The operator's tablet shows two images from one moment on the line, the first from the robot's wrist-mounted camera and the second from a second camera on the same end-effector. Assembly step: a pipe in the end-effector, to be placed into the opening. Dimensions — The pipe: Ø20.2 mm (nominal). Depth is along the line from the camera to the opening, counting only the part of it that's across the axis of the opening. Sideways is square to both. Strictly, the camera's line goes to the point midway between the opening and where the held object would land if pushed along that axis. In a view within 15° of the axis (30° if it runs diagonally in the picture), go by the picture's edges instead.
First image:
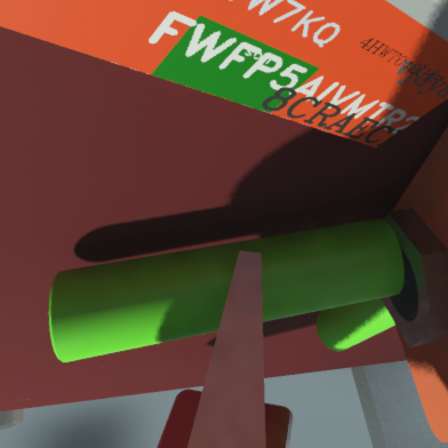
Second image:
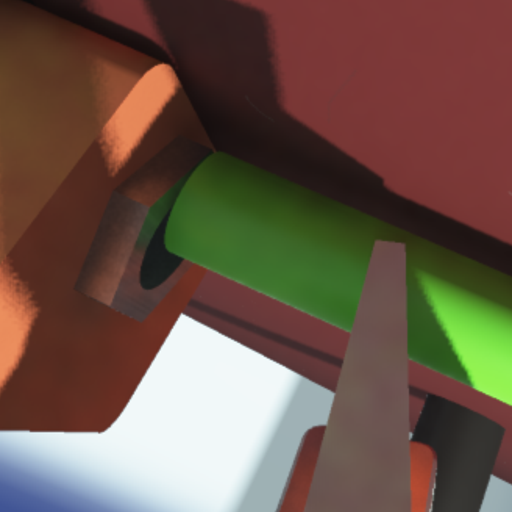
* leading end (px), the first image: (386, 256)
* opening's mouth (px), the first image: (398, 279)
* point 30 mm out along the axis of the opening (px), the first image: (286, 304)
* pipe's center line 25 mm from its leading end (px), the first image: (296, 272)
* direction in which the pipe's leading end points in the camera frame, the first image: [0.97, -0.11, 0.22]
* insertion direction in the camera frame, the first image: [0.97, -0.13, 0.22]
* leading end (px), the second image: (198, 201)
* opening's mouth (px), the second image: (176, 236)
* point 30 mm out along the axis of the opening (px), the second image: (322, 304)
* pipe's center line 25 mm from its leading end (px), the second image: (318, 254)
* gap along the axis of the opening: 0 mm
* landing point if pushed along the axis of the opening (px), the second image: (196, 200)
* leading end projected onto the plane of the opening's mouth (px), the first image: (388, 255)
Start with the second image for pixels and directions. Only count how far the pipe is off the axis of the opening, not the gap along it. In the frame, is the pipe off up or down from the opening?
up
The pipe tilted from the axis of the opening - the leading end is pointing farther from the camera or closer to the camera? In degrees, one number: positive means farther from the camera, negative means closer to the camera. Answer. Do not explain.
-1
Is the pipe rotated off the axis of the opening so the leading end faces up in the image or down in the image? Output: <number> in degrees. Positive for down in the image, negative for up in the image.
+1
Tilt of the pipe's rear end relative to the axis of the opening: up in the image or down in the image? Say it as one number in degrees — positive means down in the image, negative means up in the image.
-1
